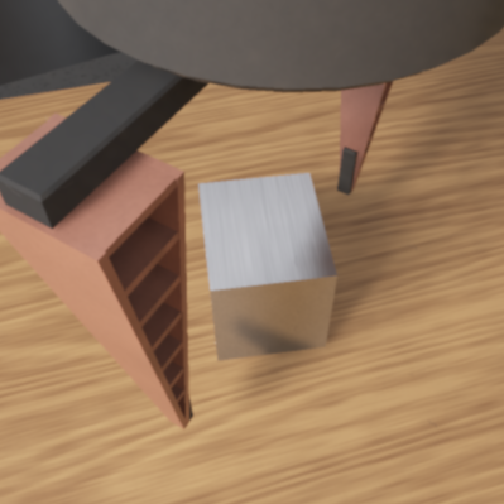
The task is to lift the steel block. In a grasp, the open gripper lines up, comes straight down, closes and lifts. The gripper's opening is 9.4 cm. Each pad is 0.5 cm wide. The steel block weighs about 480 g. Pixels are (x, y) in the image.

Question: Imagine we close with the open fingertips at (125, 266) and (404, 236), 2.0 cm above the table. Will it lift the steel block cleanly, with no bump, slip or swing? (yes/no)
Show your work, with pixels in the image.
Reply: Way in: clear.
The fingers overlap it by 2.0 cm from their tips.
Width at the pads: 3.5 cm
Once gripped, the pads press on it head-on.
Weight: about 480 g
Center of mass: (263, 267), 0.6 cm horizontally from the middle of where it's gripped
The pads can hold that.
Answer: yes
